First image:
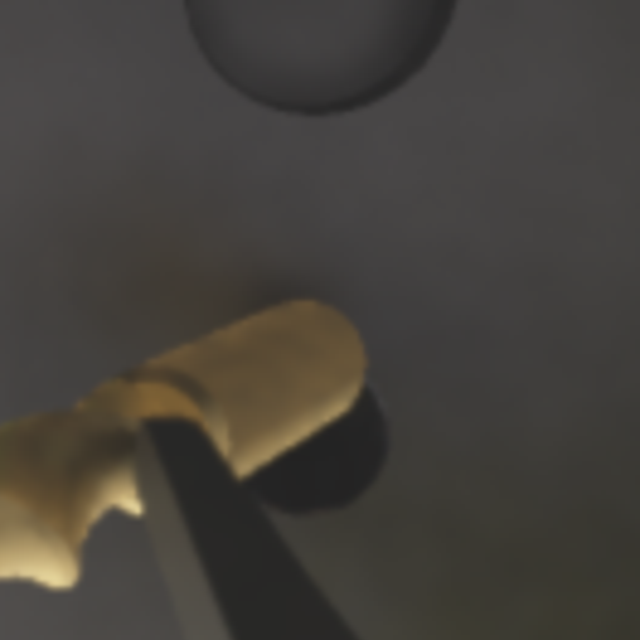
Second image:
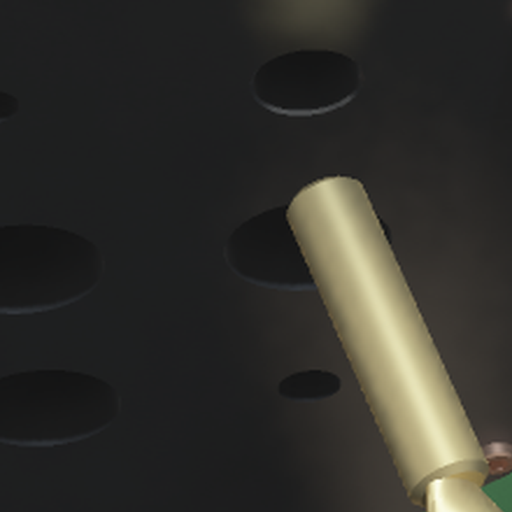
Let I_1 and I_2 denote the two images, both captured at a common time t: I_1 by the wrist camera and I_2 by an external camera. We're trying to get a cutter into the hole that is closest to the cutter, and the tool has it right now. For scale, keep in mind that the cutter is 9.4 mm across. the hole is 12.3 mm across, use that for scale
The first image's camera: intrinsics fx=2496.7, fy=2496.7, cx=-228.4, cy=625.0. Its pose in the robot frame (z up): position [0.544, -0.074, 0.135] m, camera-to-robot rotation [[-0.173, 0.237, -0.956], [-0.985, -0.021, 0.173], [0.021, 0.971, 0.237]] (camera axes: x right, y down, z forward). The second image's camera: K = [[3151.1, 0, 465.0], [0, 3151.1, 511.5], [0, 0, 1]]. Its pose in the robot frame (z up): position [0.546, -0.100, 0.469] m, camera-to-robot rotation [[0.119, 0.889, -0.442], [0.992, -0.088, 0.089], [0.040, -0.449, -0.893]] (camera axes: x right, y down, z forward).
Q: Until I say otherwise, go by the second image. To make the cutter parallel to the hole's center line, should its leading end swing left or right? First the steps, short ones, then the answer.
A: Leading end at [322, 196]
30 mm back along its center line: [418, 411]
If it were straight, that would be at [349, 425]
The difference has a component of 70.3 px right
At about 9.02 px/mm, that's 70.3 / 9.02 = 7.8 mm
Its tail end leans asin(7.8 / 30) = 15° that way, so its leading end points left
Answer: Right
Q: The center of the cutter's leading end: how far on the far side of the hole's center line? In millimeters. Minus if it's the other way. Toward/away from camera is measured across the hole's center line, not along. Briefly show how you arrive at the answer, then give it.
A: Leading end at [322, 196], hole at [307, 83]
Gap along the axis ≈ 10.6 mm
Pushed straight in, it lands at [313, 119]
Its miss has a component of 36.7 px away from the camera
Scale that way ≈ 4.89 px/mm
Offset = 36.7 / 4.89 = 7.5 mm
Answer: 7.5
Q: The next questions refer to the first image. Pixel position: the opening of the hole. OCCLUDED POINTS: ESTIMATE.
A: [307, 436]
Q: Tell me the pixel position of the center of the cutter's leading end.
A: [305, 361]
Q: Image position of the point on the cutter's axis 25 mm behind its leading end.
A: [216, 408]
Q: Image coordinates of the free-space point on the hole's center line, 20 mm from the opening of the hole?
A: [316, 481]
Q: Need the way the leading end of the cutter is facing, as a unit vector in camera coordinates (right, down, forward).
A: [0.42, -0.22, 0.88]
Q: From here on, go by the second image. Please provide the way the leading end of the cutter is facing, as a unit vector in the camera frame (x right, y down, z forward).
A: [-0.37, -0.84, 0.40]
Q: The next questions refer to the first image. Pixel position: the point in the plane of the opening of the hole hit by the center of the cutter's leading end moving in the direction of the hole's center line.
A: [301, 343]
